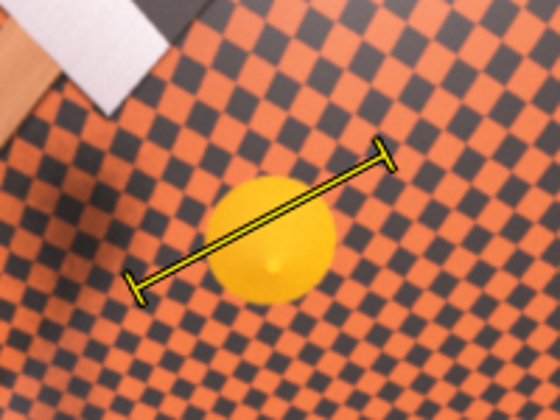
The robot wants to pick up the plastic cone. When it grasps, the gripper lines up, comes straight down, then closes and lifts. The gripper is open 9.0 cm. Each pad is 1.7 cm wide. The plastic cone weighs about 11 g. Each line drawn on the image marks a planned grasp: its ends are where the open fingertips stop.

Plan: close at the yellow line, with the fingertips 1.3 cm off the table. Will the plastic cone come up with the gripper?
No.
